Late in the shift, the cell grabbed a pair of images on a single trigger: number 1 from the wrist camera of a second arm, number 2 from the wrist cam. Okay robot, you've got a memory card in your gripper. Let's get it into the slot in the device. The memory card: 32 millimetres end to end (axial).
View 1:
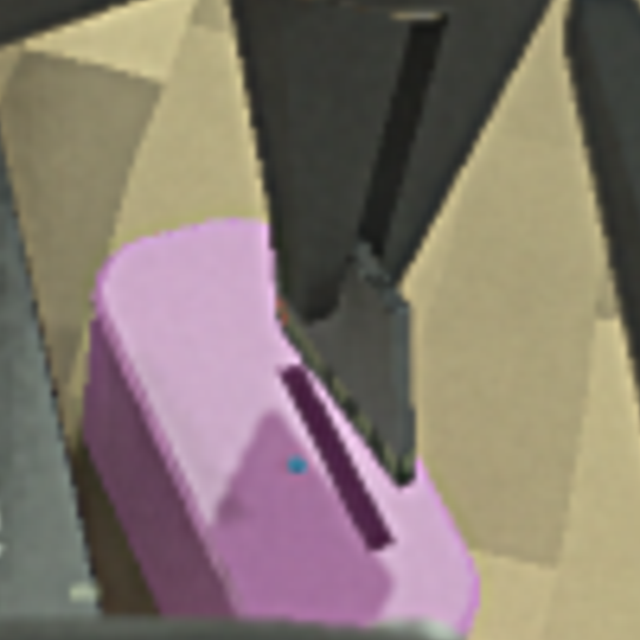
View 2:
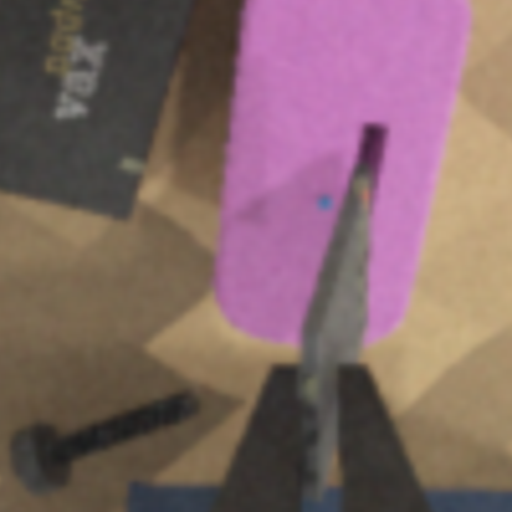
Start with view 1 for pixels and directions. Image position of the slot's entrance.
[335, 455]
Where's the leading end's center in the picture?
[345, 403]
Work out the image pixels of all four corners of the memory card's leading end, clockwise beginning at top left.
[277, 328], [294, 319], [415, 482], [398, 492]
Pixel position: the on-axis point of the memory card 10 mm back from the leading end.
[342, 351]
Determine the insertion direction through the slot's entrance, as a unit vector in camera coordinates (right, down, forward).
[-0.01, 0.60, 0.80]
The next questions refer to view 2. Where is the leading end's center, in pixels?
[361, 246]
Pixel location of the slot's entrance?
[360, 206]
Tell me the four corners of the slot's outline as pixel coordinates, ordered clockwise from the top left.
[363, 121], [389, 125], [358, 283], [334, 281]
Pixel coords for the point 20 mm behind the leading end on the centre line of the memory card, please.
[331, 350]
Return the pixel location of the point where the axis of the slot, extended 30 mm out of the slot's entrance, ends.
[362, 364]
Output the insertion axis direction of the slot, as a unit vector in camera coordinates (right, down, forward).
[0.02, -0.76, 0.64]
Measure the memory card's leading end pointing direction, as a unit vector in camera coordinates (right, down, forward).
[0.20, -0.73, 0.65]
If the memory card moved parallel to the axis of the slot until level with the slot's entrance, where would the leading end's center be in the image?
[361, 203]
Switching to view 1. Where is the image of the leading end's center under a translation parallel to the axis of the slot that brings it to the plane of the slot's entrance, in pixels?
[333, 452]
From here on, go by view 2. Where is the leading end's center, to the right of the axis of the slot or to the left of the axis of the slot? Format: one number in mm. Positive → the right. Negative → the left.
0.1
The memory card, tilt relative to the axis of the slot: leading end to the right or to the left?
Right
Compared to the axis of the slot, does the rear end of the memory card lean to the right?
No
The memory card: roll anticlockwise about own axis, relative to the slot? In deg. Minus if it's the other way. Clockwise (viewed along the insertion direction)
8
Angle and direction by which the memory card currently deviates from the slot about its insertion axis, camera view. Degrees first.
8° counterclockwise
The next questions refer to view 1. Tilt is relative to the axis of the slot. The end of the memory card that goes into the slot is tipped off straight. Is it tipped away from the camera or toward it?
away
